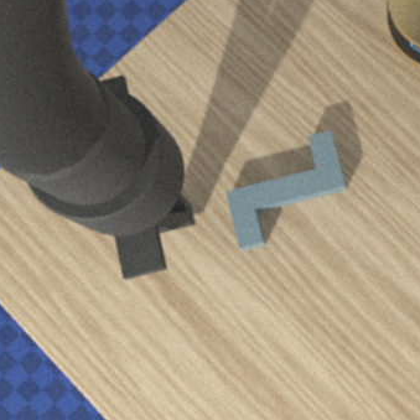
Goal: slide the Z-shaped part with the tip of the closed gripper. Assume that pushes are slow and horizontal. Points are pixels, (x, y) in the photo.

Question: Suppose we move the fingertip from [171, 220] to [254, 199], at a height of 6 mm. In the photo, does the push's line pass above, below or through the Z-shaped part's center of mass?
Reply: Through it

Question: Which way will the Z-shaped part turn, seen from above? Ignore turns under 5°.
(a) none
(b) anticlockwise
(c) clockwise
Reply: a
